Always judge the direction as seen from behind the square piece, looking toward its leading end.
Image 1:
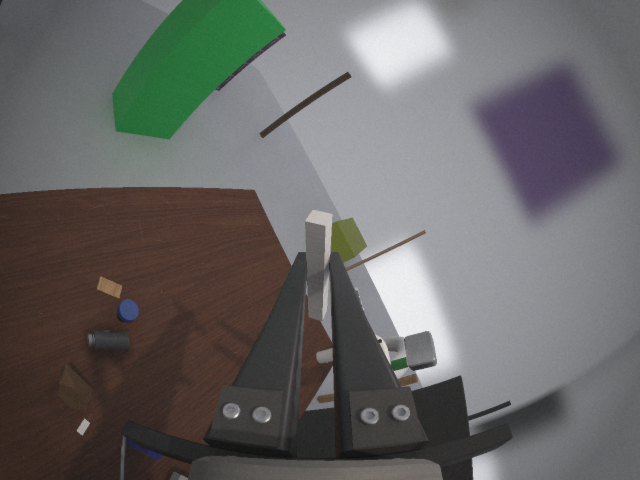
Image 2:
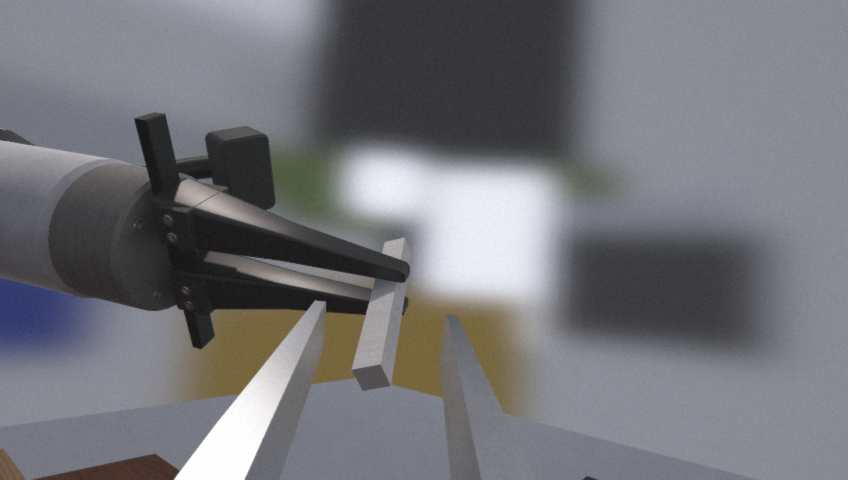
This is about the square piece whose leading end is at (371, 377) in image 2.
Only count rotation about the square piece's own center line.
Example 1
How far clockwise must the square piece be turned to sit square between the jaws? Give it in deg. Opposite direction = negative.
-20
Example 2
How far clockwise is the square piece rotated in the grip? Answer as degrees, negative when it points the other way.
+20
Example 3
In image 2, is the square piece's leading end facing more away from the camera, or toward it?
Toward
